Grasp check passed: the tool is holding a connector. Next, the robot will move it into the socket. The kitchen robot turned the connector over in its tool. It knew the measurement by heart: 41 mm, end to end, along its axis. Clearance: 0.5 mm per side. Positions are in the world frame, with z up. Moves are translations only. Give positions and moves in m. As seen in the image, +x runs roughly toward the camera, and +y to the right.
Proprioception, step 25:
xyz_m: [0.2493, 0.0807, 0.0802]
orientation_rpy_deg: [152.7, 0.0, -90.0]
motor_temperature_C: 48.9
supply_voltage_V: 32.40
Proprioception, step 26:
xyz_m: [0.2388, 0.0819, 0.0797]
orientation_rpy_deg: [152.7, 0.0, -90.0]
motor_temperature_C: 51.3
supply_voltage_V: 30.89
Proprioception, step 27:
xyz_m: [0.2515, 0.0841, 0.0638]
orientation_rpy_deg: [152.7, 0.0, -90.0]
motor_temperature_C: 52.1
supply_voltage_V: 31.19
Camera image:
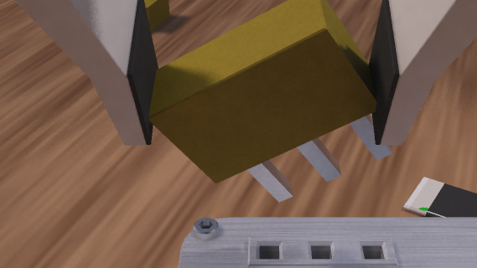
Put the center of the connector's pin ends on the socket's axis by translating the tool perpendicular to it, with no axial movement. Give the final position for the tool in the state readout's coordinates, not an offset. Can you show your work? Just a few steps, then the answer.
Now at [0.2515, 0.0841, 0.0638]
Move by [0.0011, -0.0017, 0.0000]
x: 0.2515 + 0.0011 = 0.2526
y: 0.0841 - 0.0017 = 0.0824
z: 0.0638 + 0.0000 = 0.0638
=> [0.2526, 0.0824, 0.0638]
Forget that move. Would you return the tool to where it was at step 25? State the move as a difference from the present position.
[-0.0022, -0.0034, 0.0164]
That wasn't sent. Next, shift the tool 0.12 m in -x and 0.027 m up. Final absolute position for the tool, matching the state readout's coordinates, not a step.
[0.1315, 0.0841, 0.0908]
